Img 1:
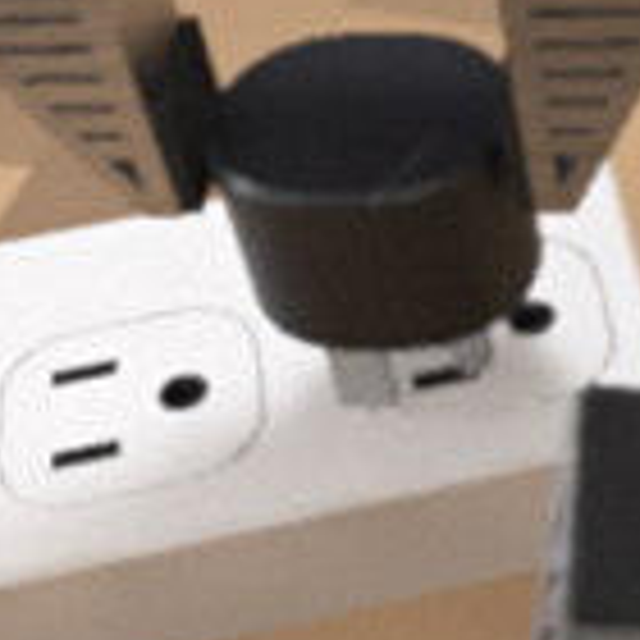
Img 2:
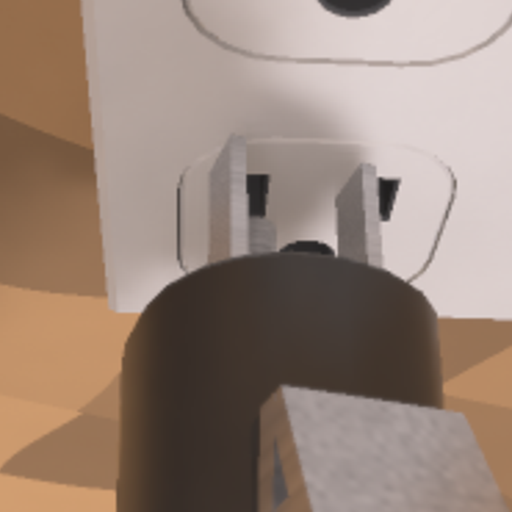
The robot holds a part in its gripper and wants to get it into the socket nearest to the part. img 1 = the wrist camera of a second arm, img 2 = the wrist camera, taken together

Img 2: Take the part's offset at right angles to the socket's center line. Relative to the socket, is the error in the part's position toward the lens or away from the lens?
Toward the lens
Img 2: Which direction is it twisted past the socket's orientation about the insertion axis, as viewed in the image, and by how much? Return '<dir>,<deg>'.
clockwise,16
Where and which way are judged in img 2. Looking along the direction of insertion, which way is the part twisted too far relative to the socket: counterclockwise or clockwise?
clockwise
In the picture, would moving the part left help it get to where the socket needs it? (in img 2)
No
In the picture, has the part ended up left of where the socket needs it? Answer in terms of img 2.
Yes
